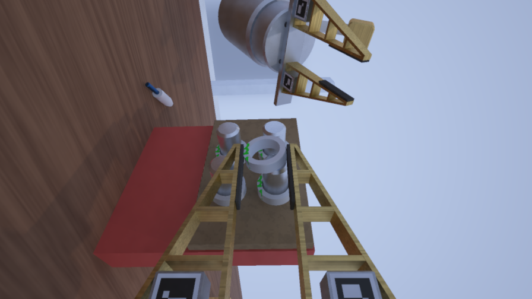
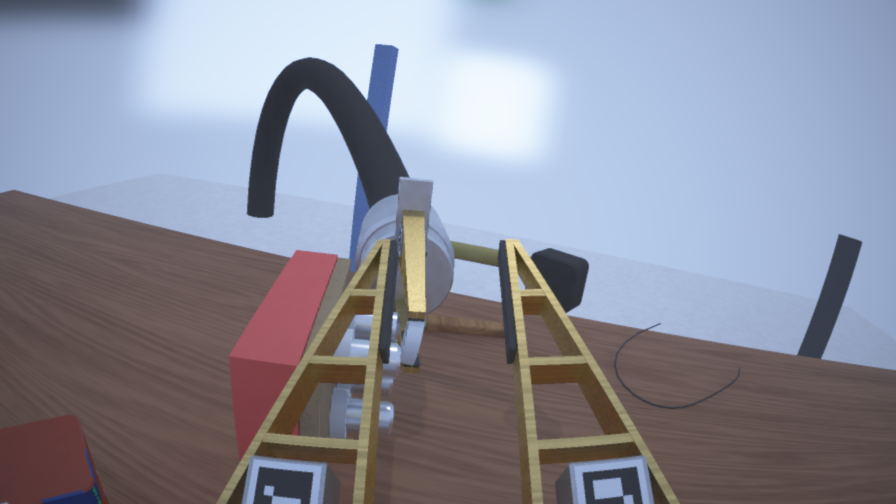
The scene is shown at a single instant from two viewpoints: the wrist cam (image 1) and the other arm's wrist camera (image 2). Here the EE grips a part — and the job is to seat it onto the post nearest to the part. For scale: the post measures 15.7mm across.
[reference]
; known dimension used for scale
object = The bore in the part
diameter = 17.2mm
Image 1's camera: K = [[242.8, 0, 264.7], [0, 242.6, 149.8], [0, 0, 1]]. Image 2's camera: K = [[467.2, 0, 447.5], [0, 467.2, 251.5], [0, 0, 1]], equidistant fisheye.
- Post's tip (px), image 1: (275, 162)
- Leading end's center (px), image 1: (266, 158)
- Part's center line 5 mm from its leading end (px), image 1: (264, 152)
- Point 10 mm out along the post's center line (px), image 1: (275, 150)
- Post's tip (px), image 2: (398, 328)
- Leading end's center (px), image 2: (404, 338)
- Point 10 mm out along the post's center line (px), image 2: (419, 330)
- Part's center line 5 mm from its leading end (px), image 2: (413, 341)
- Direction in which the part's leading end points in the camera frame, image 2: [-0.96, -0.26, -0.11]
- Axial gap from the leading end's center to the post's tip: 3.2 mm
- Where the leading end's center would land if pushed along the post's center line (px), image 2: (397, 338)
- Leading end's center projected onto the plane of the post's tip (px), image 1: (266, 162)
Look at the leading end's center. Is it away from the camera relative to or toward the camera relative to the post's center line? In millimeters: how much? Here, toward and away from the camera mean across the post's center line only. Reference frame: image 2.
2.2 mm away
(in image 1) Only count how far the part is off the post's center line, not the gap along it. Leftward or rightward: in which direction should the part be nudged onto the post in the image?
Rightward
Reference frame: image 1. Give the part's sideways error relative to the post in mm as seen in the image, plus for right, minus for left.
-5.1 mm
